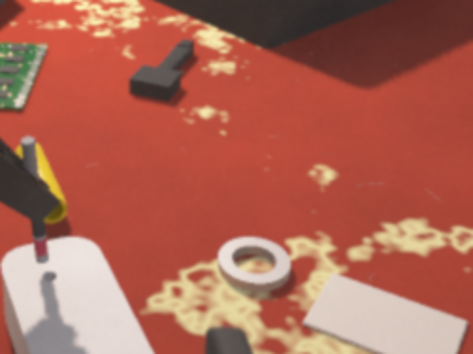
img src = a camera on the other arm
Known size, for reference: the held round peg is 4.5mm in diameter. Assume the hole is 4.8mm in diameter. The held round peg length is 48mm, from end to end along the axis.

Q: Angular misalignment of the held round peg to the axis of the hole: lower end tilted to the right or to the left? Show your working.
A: Lower end at (42, 260)
30 mm back along its center line: (33, 187)
If it were straight, that would be at (38, 185)
The difference has a component of 5.4 px to the left
At about 3.18 px/mm, that's 5.4 / 3.18 = 1.7 mm
Its top leans asin(1.7 / 30) = 3° that way, so its lower end points to the right
Answer: right
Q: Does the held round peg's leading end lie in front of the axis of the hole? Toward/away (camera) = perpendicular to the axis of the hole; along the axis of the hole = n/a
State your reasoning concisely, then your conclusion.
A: Lower end at (42, 260), hole at (49, 276)
Gap along the axis ≈ 4.7 mm
Pushed straight in, it lands at (42, 271)
Its miss has a component of 5.3 px away from the viewer
Scale that way ≈ 1.98 px/mm
Offset = 5.3 / 1.98 = 2.7 mm
Answer: no
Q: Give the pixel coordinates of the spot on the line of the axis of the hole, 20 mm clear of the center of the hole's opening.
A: (47, 227)
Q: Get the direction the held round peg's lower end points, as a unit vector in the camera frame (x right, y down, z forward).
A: [0.07, 0.86, 0.50]
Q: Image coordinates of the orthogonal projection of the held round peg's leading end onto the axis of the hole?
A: (49, 265)
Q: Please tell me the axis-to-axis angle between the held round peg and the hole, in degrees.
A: 4
